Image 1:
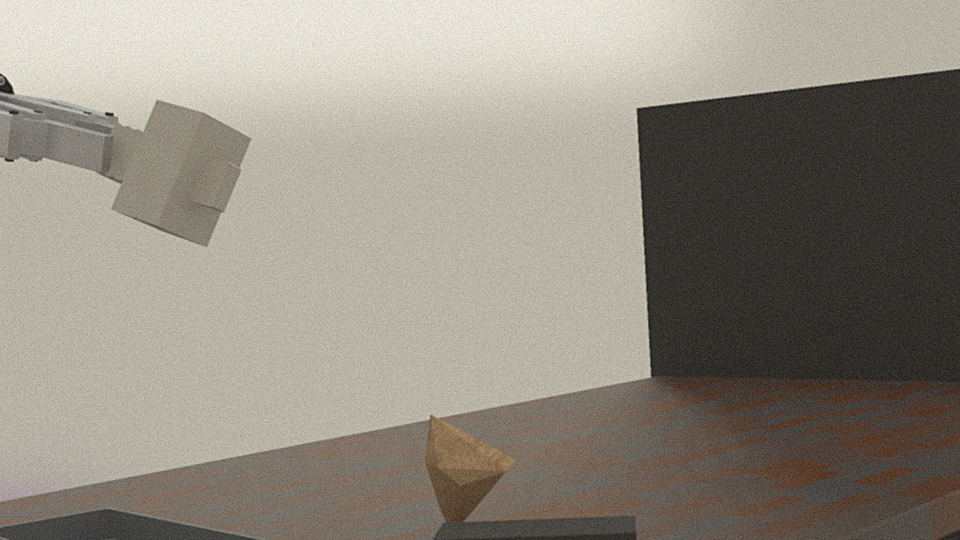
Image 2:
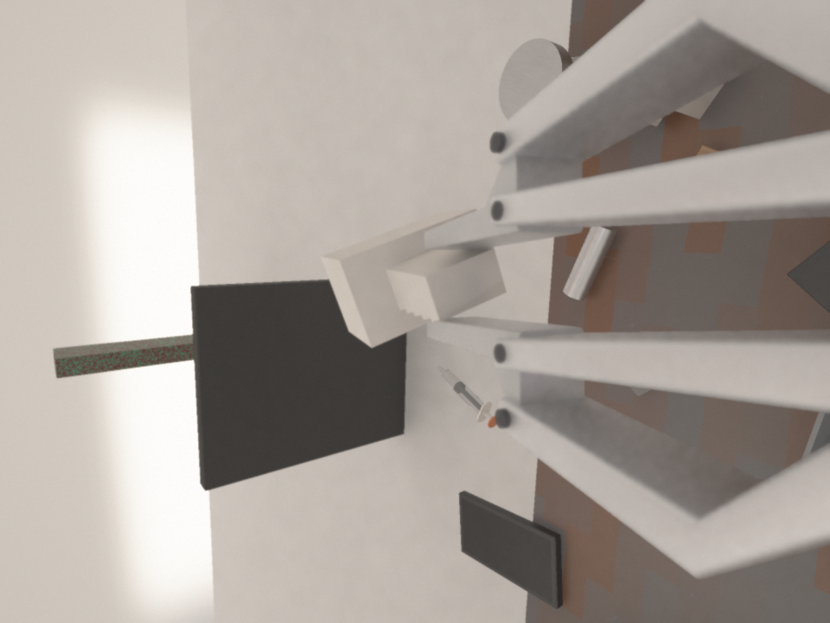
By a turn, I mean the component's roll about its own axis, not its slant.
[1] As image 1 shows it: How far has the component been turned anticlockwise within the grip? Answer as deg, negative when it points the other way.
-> -20
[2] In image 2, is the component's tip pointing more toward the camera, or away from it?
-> Away
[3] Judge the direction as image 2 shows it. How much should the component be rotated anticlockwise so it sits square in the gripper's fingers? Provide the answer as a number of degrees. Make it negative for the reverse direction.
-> -20
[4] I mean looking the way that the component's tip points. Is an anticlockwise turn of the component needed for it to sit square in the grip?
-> No
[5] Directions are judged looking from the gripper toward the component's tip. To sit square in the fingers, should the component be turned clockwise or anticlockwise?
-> Clockwise
